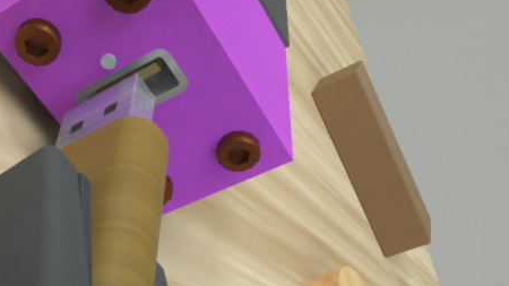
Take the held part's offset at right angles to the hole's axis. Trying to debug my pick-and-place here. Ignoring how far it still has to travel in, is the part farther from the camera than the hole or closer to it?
Farther

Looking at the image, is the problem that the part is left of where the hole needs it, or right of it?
It's left of it.

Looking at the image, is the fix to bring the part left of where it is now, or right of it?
The fix is to bring it right.

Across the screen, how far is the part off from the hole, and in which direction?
2 mm to the left
